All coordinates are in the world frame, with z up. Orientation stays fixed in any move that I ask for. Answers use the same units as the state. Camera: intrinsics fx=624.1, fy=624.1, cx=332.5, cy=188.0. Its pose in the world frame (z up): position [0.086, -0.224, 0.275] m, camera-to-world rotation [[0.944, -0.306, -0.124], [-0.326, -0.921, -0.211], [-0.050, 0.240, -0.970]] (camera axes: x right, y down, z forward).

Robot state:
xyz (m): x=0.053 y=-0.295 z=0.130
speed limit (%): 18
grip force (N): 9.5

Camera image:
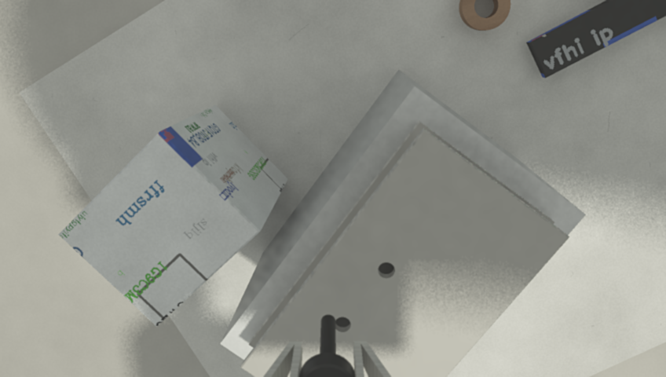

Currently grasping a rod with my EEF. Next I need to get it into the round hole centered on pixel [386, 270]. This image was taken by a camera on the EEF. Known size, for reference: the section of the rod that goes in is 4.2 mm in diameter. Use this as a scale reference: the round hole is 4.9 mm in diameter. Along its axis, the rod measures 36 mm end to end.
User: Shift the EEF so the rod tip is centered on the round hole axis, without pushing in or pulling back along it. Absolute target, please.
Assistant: x=0.073 y=-0.288 z=0.130

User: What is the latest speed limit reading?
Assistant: 18%
